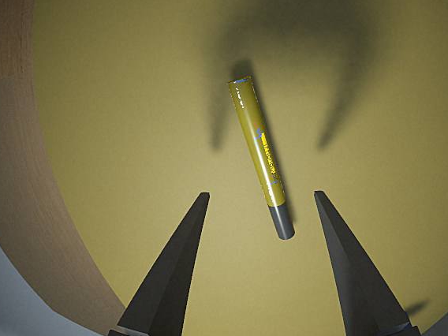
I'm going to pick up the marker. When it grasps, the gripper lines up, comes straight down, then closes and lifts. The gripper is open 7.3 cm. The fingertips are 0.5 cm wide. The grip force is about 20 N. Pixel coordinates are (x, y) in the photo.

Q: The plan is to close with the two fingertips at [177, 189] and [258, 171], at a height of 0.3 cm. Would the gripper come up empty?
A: Yes.
